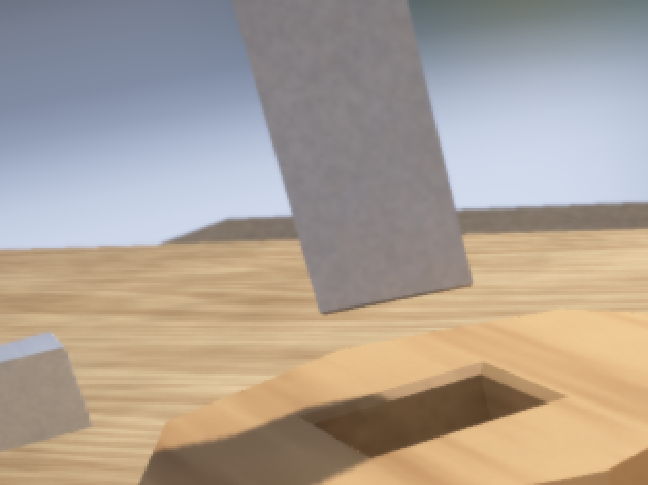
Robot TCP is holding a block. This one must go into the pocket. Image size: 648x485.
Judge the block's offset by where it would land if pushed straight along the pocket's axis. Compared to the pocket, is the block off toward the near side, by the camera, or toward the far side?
Toward the far side, 6 mm.
